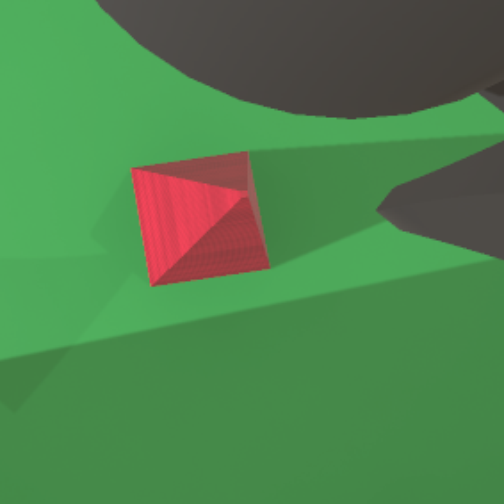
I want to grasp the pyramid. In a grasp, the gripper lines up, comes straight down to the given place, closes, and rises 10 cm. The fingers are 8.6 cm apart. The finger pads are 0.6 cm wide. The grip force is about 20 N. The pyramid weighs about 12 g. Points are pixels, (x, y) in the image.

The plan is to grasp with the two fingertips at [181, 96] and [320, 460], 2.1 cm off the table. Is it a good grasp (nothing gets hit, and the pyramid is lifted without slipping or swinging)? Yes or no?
Yes
